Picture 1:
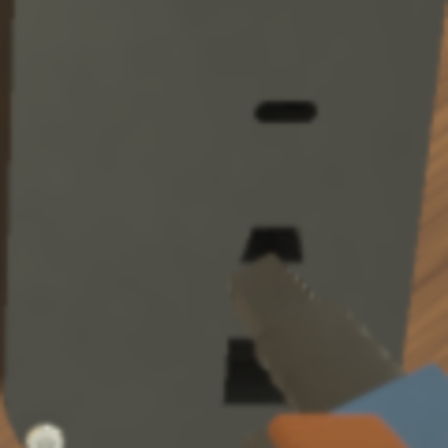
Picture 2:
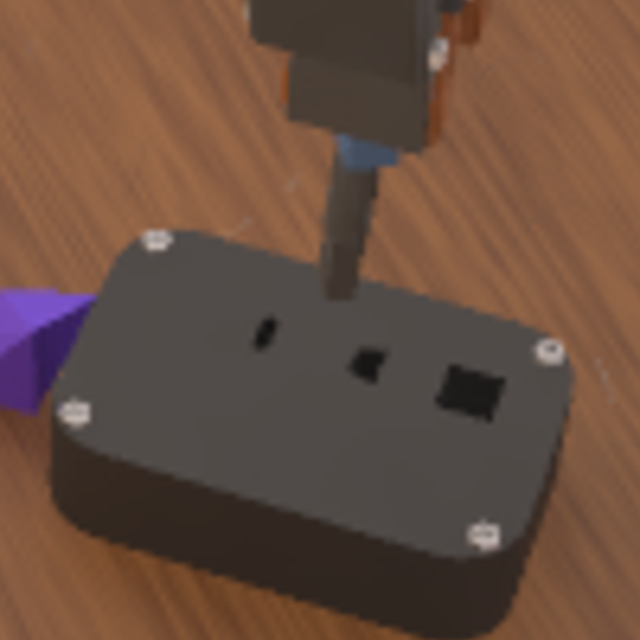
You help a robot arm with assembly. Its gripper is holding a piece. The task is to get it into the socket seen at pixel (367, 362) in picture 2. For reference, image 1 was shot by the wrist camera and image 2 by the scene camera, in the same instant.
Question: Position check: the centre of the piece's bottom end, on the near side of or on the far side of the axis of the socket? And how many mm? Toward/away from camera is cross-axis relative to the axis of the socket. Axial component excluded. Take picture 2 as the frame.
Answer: near side, 9.2 mm
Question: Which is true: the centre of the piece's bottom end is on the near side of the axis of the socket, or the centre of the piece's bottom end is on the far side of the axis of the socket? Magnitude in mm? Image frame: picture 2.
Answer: near side, 9.2 mm
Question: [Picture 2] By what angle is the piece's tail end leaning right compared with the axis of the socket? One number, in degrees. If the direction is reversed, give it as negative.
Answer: 3
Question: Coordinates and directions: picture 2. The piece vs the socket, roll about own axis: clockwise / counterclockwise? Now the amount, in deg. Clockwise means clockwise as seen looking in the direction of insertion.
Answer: counterclockwise, 31°
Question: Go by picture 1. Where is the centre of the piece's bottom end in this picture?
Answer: (258,280)
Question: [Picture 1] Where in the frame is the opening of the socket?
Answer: (274,245)
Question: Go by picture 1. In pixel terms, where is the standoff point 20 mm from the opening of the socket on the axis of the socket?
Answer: (329,299)
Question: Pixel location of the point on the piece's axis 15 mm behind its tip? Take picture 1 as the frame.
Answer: (306,340)
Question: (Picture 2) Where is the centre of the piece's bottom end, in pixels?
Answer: (333,285)
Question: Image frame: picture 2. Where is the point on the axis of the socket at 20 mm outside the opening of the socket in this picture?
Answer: (377,280)
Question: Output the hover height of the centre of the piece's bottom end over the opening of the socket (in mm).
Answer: 27.6 mm
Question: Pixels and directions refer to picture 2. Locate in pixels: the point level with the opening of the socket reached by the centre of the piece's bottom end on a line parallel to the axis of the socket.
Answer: (320,400)
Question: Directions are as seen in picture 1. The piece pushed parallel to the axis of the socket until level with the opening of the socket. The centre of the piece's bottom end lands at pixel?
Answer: (193,210)
